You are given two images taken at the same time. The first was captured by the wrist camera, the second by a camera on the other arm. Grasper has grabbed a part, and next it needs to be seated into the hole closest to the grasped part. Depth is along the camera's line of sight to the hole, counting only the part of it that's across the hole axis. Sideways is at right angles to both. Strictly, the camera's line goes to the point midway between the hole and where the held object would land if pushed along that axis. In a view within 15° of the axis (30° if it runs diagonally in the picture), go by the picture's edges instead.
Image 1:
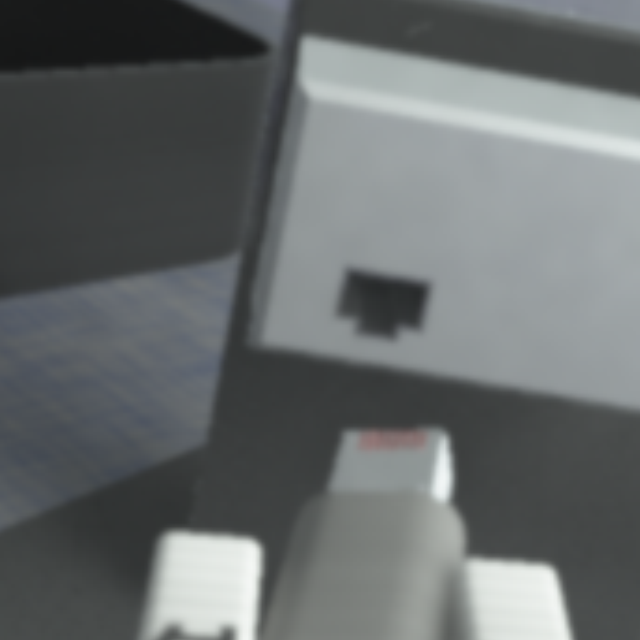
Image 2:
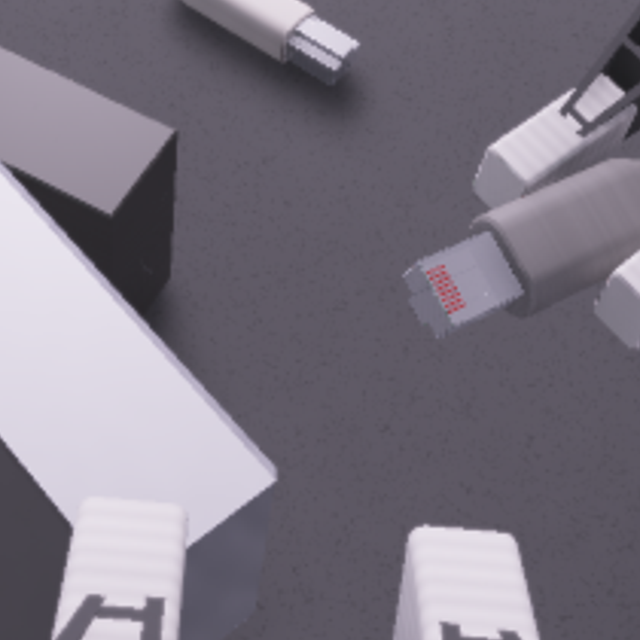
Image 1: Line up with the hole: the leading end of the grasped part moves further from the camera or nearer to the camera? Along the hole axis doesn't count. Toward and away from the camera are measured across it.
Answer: further
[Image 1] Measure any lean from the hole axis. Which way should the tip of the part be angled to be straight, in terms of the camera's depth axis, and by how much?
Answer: Away from the camera, 3.8°
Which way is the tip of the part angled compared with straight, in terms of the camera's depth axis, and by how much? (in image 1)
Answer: Toward the camera, 3.8°
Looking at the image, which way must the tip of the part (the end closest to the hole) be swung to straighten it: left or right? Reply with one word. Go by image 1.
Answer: left
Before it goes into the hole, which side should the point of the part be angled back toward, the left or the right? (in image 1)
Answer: It should be angled back toward the left.
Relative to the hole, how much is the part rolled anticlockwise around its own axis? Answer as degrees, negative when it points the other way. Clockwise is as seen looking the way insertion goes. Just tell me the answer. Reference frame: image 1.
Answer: +17.9
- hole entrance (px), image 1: (383, 299)
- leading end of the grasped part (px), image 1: (398, 454)
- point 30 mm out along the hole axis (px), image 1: (390, 394)
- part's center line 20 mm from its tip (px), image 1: (374, 561)
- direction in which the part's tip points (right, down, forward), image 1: [0.15, -0.36, 0.92]
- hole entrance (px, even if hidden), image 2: (190, 478)
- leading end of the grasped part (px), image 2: (427, 301)
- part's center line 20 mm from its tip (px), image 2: (522, 257)
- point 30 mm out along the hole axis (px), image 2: (341, 367)
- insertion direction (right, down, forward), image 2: [-0.75, 0.45, -0.48]
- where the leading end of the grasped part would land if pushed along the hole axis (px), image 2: (191, 473)
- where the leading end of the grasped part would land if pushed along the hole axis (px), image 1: (385, 289)
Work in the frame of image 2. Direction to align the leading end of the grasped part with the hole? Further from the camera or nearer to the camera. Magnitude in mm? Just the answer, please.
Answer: 2 mm further
